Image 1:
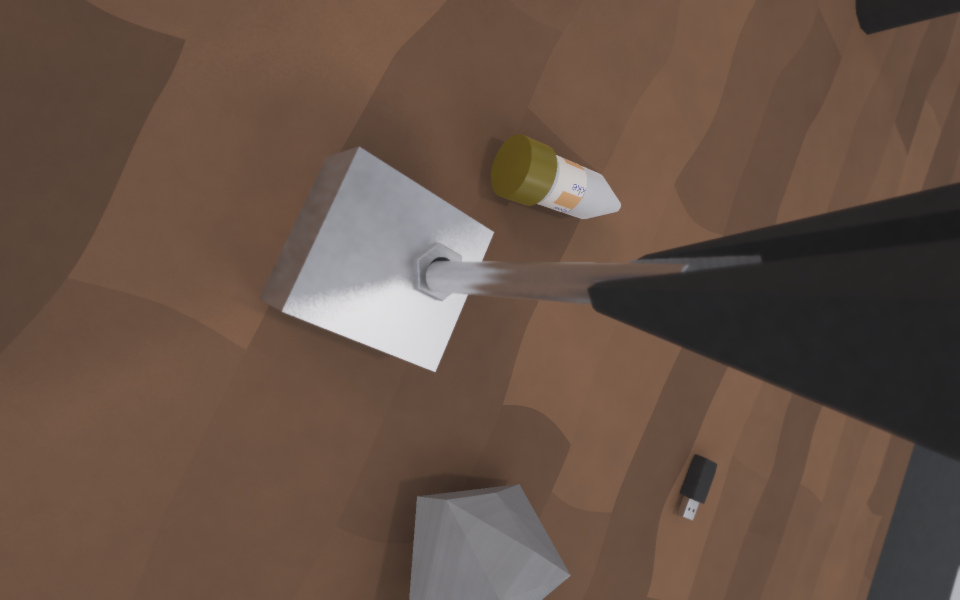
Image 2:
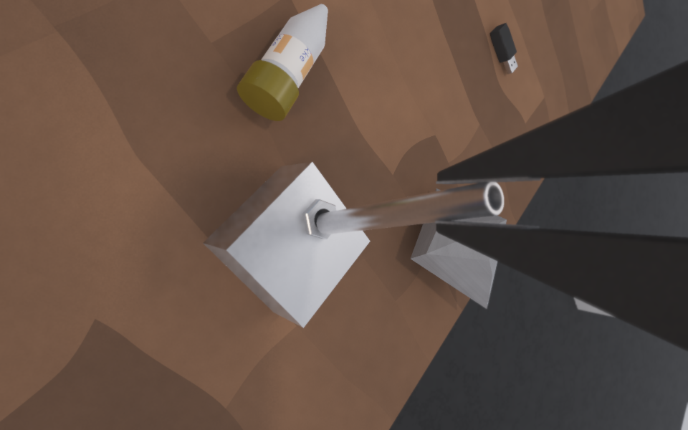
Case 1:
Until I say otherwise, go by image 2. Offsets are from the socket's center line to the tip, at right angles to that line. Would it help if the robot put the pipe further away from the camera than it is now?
No
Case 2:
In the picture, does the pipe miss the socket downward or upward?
It misses downward in the picture.
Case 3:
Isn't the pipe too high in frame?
No
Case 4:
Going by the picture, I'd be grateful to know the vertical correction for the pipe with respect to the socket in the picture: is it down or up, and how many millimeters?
Up, 1.8 mm
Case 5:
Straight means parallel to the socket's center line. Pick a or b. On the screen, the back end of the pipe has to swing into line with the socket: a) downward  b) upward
a
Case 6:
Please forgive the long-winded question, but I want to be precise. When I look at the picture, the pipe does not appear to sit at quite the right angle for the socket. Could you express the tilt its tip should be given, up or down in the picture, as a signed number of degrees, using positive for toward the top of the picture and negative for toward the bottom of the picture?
+8°
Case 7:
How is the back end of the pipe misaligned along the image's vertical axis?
Tilted up
